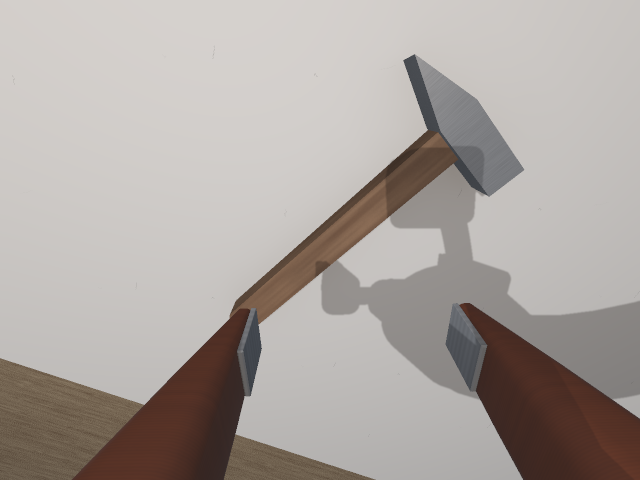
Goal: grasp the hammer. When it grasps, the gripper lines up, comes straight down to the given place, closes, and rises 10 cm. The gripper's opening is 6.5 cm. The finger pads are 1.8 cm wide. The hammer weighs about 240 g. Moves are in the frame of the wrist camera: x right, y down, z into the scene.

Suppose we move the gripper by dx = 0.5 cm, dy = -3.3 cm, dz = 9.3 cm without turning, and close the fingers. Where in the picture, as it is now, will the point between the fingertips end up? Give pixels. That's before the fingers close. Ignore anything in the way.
(345, 235)

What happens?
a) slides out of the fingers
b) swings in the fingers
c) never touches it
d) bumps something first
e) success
d
